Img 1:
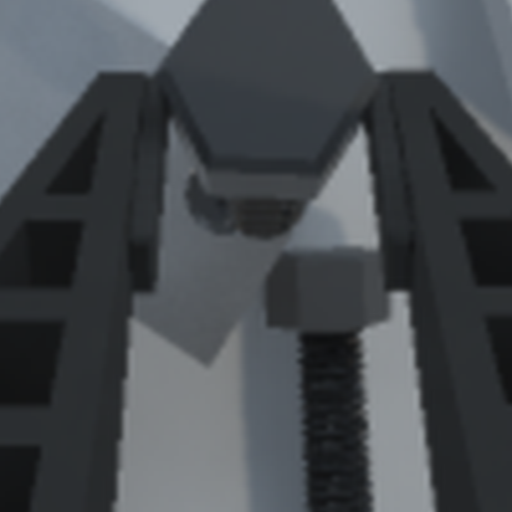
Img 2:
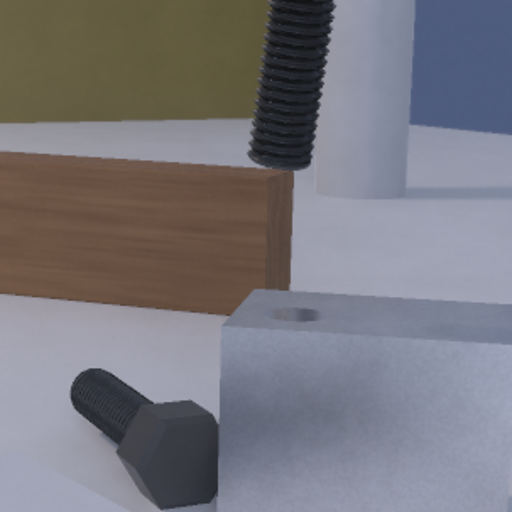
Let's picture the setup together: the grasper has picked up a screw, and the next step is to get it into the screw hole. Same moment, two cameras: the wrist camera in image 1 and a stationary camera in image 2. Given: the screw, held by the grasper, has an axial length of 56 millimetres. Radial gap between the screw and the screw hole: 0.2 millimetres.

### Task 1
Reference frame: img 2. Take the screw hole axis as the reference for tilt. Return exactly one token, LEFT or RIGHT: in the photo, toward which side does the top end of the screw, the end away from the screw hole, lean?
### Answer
RIGHT
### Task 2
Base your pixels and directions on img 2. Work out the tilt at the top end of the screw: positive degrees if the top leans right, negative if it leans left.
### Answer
+6°
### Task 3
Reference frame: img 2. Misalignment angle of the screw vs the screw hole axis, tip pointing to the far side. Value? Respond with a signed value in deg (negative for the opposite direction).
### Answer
12
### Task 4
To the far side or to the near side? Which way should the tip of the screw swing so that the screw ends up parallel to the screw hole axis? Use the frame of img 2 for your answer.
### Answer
Near side
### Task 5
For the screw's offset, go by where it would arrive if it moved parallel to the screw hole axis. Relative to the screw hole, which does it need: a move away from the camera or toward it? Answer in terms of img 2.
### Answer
away
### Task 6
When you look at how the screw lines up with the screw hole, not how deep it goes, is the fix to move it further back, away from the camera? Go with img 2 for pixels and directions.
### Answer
Yes
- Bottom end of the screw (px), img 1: (262, 196)
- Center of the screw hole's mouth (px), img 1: (226, 193)
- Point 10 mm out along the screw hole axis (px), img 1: (226, 195)
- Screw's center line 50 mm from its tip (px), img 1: (266, 91)
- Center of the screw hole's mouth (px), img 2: (295, 314)
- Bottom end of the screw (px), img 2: (279, 160)
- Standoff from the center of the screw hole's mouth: 28.8 mm
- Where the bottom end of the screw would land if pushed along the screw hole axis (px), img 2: (274, 316)
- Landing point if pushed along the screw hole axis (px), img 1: (257, 190)
